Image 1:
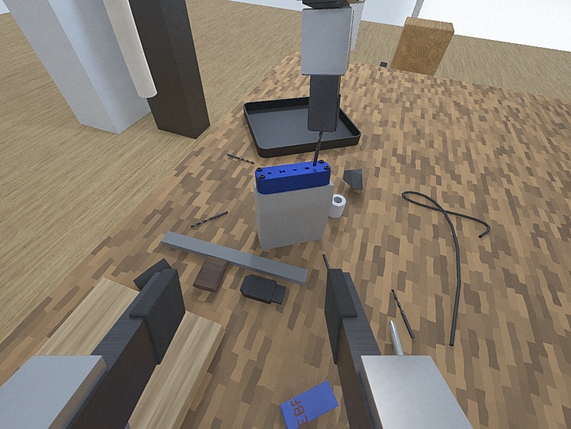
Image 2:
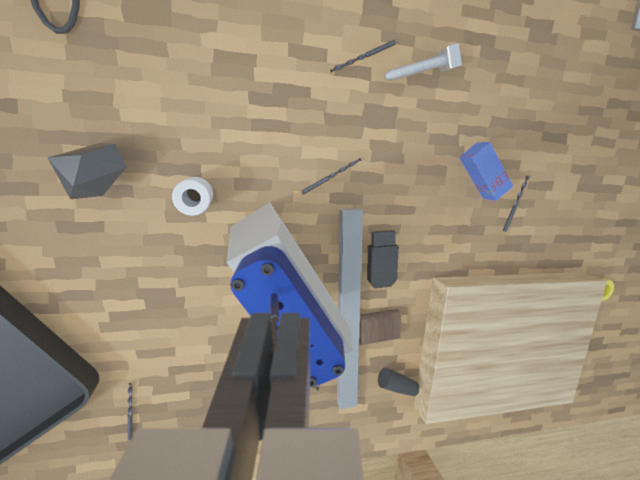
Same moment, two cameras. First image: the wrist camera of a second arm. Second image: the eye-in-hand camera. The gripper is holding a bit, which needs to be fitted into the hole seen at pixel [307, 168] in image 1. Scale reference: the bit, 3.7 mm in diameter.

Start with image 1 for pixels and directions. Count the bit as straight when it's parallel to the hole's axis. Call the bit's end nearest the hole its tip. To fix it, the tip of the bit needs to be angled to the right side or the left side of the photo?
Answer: It needs to be angled to the right side.

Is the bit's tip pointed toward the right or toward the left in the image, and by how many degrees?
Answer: Toward the left, 7°

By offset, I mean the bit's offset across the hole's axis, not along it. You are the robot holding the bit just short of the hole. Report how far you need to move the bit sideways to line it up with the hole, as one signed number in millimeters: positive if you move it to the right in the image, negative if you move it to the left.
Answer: -7.4 mm

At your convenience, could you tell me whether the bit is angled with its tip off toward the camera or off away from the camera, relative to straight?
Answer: Away

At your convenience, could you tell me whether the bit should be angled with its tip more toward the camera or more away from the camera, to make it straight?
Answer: Toward

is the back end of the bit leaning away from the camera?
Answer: no
